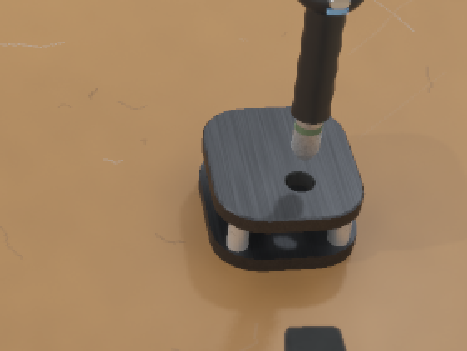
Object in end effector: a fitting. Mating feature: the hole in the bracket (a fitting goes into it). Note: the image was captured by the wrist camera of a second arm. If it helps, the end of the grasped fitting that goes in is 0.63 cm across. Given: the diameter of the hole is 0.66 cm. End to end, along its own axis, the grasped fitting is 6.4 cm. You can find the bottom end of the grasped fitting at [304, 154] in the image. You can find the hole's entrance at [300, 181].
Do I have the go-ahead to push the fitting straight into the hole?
Yes. It's lined up and straight, so slide it straight in.
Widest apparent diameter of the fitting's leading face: 17 px
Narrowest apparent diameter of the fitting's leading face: 11 px
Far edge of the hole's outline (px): [301, 172]
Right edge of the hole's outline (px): [314, 183]
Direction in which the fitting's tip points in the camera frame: [-0.03, 0.74, 0.68]

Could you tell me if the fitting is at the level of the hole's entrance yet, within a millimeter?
No
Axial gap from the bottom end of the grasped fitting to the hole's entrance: 8.2 mm
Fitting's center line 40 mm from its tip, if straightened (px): [326, 5]
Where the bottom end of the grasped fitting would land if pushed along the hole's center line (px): [300, 181]
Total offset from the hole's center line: 0.1 mm
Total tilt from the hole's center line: 0°
